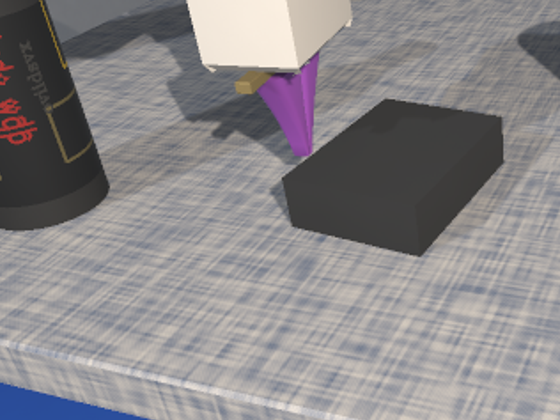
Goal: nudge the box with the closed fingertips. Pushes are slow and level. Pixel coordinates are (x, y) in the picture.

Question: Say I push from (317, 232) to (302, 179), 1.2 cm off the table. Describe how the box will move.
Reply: It slides, and turns clockwise by about 30° (seen from above).
